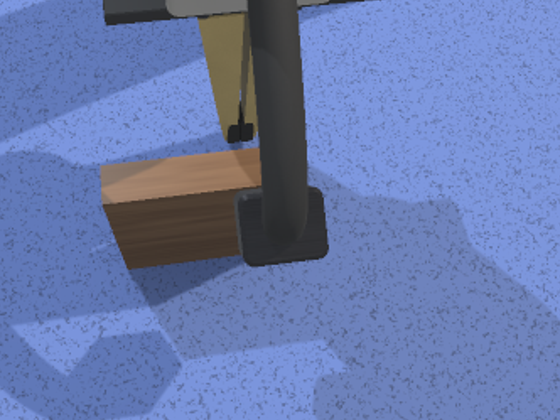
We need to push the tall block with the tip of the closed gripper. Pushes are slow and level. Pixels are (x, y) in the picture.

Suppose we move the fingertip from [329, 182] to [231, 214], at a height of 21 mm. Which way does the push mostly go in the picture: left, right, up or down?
left

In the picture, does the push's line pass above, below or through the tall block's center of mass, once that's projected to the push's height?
Through it

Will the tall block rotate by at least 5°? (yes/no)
no
